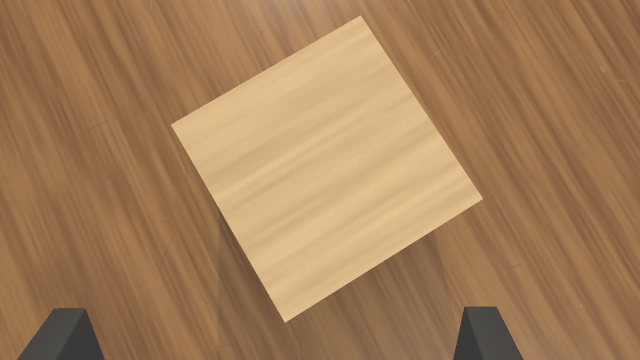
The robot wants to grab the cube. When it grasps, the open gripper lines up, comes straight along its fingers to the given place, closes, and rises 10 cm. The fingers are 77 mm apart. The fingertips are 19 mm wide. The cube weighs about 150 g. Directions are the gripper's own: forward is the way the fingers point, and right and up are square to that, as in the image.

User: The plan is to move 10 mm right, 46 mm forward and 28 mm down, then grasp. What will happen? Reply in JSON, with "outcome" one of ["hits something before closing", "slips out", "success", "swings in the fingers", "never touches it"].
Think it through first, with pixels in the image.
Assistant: Open fingertips: (207, 285) and (441, 284)
Their height above the table: 32 mm
Way in: clear.
The fingers overlap it by 23 mm from their tips.
They meet a corner or a slope.
That's too steep for friction to hold.
Answer: {"outcome": "slips out"}
